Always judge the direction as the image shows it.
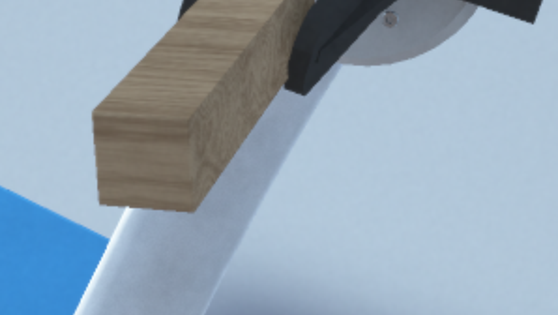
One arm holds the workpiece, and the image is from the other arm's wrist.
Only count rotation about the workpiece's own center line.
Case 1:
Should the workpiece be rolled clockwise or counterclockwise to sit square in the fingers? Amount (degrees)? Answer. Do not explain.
16° clockwise

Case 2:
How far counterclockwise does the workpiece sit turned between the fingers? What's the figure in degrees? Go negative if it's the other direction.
16
